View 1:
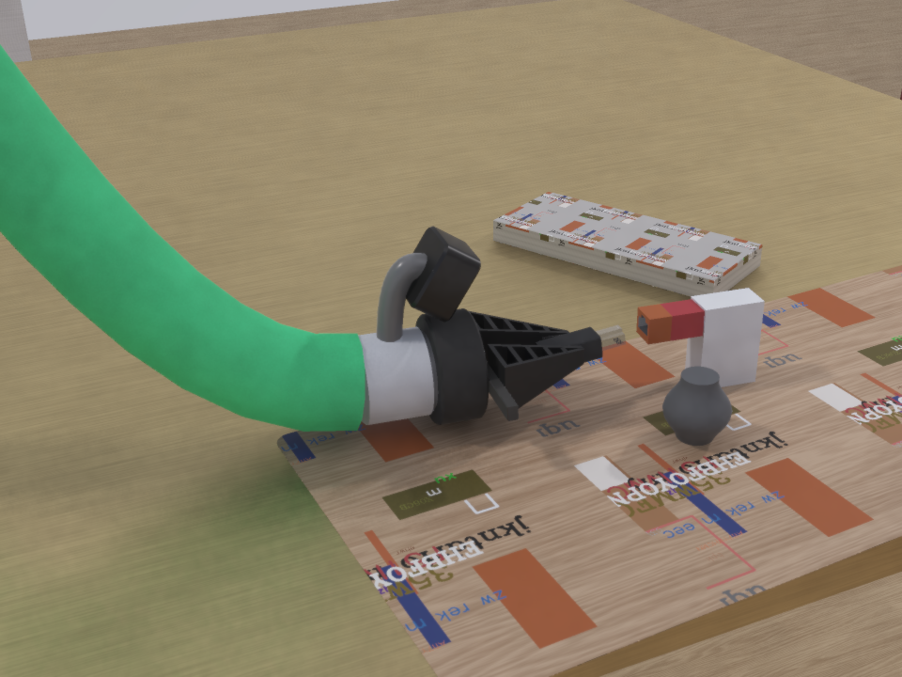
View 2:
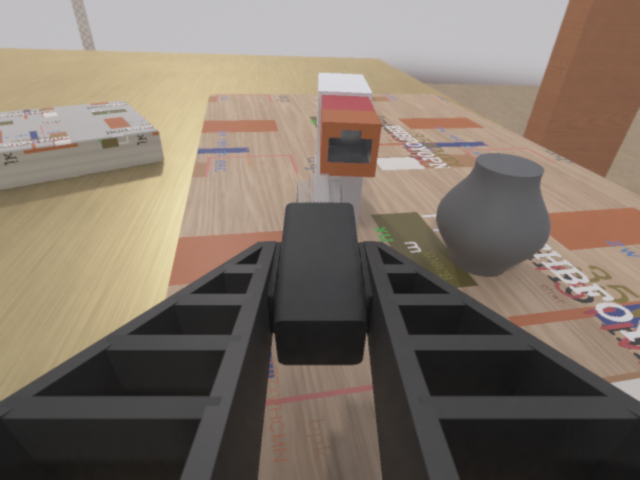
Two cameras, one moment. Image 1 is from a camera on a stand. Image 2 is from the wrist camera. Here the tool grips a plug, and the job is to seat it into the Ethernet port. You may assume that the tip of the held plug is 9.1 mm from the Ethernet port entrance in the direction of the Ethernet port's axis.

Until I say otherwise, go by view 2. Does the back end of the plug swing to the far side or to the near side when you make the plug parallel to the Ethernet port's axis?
Near side
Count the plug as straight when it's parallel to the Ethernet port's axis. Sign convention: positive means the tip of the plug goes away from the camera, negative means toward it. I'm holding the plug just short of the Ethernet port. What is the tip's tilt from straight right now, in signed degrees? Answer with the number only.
-8
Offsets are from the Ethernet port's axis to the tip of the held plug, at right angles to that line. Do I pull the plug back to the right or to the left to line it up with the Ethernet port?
right
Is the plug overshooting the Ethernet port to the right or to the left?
left
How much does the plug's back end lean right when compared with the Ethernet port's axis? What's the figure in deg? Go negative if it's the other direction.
0
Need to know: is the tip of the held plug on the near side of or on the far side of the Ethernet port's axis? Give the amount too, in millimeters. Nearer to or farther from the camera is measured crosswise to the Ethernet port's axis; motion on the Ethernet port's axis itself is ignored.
7 mm to the far side
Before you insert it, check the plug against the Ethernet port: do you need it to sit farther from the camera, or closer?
Closer
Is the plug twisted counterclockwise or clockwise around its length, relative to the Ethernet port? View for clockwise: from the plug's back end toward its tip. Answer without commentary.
Counterclockwise
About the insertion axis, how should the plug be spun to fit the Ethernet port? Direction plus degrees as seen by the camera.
CW 2°
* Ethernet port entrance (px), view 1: (642, 325)
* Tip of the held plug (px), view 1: (621, 334)
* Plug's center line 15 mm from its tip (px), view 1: (596, 341)
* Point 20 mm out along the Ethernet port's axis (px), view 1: (609, 330)
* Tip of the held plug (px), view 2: (319, 190)
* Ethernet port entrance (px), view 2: (349, 150)
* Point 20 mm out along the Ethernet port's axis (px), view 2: (355, 179)
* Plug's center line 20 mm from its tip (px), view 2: (319, 237)
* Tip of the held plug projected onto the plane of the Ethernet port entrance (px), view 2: (319, 177)
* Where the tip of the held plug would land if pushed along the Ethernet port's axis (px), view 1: (636, 332)
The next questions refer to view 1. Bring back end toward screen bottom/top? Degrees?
Toward screen top, 7°
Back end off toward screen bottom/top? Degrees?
Toward screen bottom, 7°
